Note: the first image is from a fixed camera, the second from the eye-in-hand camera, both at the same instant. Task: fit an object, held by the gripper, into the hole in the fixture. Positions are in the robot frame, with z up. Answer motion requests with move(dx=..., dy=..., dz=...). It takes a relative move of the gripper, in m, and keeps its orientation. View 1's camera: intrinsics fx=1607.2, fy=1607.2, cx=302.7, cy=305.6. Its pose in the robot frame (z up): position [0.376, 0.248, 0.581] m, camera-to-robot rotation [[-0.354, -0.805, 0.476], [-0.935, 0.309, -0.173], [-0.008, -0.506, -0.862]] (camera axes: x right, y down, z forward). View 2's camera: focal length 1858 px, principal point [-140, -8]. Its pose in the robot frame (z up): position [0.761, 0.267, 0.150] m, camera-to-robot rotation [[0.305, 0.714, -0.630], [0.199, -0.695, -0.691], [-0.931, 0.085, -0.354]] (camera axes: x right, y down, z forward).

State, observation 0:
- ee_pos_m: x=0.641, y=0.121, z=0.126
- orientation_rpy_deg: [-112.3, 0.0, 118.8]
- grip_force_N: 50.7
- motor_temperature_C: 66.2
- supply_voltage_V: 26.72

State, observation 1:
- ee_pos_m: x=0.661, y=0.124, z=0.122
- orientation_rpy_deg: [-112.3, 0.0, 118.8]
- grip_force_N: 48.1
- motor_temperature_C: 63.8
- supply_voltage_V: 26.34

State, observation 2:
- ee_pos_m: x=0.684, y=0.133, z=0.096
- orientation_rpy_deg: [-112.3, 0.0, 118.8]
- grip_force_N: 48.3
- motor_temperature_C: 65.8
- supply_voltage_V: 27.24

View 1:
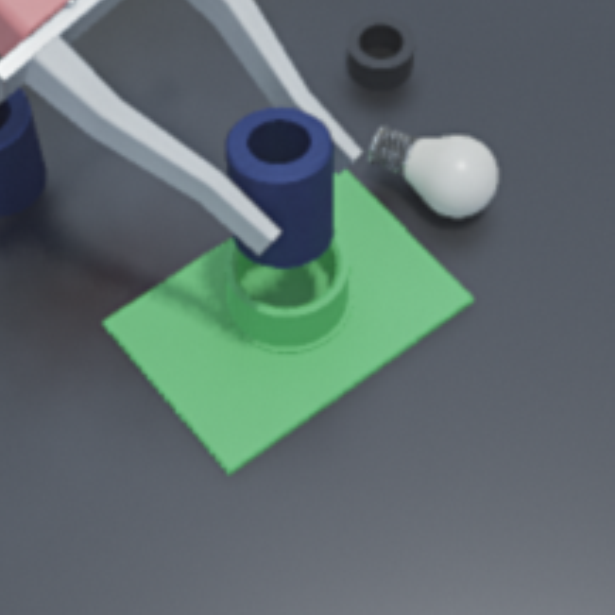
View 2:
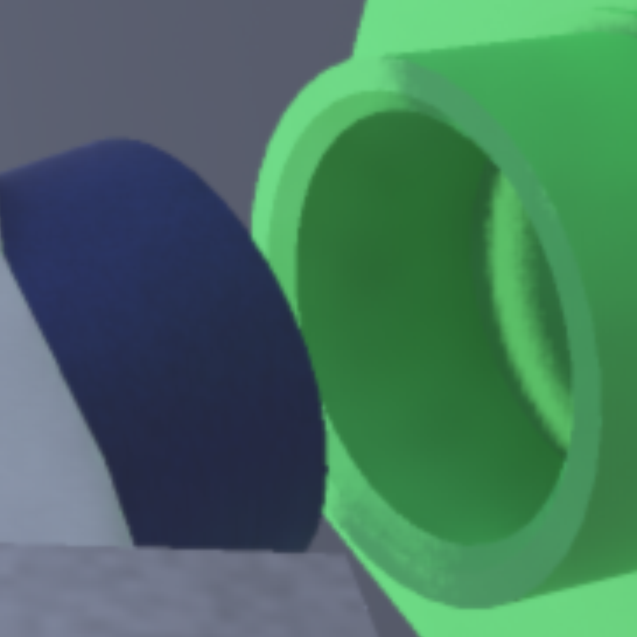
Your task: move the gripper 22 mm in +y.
move(dx=0.000, dy=0.022, dz=0.000)

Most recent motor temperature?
65.8 C
